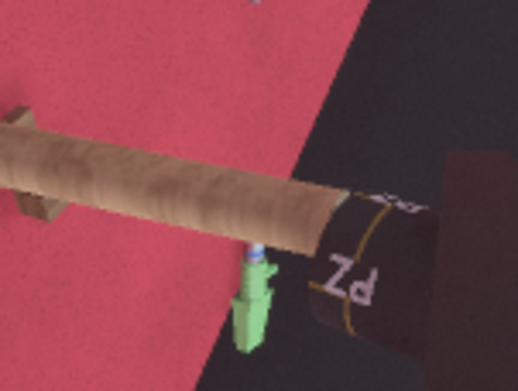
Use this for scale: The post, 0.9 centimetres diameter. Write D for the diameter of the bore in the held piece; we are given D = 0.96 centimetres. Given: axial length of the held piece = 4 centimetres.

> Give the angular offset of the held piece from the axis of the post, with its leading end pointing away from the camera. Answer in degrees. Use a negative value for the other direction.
5.4
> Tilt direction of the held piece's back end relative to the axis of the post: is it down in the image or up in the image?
Down
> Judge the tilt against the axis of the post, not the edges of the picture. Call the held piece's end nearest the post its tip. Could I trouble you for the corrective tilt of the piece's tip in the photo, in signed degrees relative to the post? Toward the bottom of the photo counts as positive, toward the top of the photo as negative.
+6.7°
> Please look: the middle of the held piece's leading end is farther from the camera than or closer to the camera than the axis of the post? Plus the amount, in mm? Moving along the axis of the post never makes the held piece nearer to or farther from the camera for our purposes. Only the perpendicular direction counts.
Closer, 5 mm
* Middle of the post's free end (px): (340,225)
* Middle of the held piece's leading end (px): (345,255)
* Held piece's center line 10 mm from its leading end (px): (417,281)
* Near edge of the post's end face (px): (328,222)
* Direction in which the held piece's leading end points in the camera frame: [-0.87, -0.26, 0.42]
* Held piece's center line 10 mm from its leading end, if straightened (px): (422,272)
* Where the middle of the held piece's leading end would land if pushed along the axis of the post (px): (321,250)
